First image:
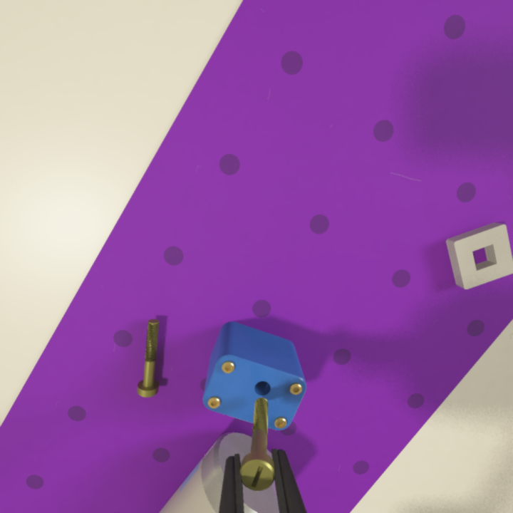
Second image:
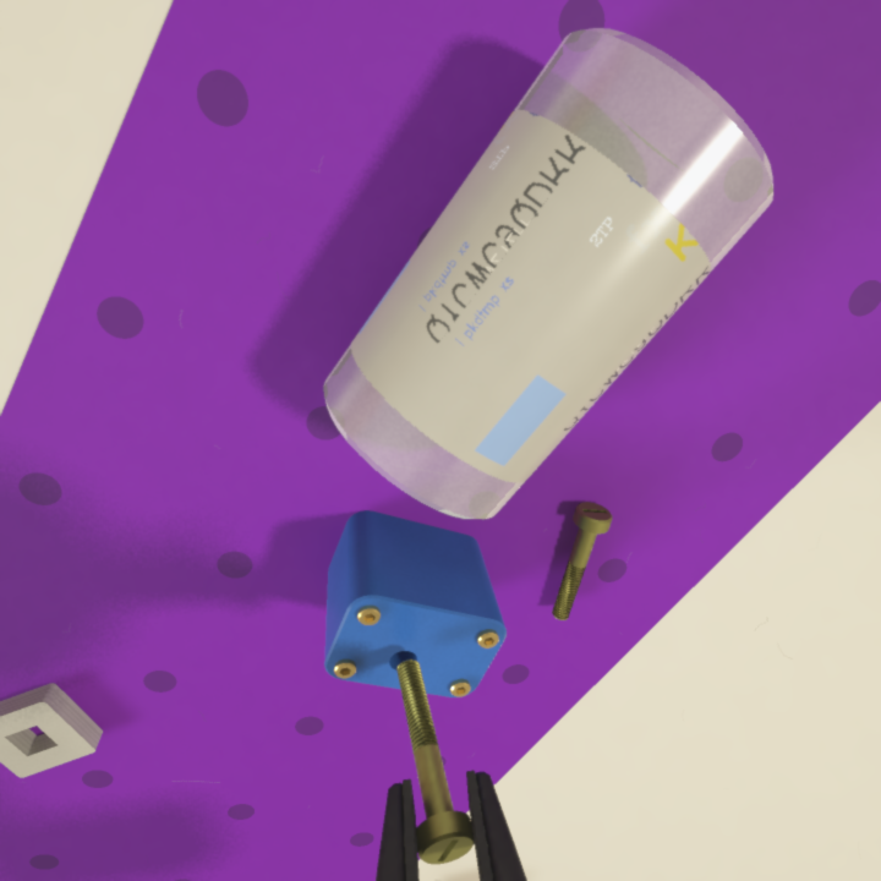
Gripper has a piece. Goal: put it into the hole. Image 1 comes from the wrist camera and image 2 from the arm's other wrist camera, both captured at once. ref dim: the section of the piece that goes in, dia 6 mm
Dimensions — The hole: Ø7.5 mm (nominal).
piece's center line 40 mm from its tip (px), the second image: (445, 837)
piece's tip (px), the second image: (408, 666)
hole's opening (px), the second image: (403, 661)
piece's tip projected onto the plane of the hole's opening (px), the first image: (260, 395)
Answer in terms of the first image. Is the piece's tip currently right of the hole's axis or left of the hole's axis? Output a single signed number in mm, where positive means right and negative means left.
-1.1
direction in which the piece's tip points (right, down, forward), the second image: [-0.23, -0.53, 0.82]
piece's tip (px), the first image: (261, 403)
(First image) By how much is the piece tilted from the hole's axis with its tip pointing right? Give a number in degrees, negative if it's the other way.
4.7
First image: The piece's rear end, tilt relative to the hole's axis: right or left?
left
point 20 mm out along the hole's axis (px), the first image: (265, 418)
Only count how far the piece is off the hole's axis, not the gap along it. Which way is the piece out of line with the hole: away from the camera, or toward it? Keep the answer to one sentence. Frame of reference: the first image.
It is out of line away from the camera.
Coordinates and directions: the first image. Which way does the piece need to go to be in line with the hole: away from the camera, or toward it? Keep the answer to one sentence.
It needs to go toward the camera.
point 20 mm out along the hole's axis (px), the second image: (410, 728)
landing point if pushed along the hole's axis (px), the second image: (406, 650)
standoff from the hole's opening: 5.4 mm
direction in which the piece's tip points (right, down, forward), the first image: [0.05, -0.14, 0.99]
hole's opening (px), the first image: (262, 388)
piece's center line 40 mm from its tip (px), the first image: (257, 471)
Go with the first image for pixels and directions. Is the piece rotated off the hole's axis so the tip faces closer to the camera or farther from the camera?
farther
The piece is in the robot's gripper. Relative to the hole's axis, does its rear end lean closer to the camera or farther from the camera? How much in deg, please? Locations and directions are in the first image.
closer, 5.2°
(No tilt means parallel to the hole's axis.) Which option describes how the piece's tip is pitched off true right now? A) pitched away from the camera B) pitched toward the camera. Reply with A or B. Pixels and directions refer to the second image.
B
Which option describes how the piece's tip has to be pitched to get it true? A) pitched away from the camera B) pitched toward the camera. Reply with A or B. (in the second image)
A
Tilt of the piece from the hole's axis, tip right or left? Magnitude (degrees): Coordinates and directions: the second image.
left, 4.7°
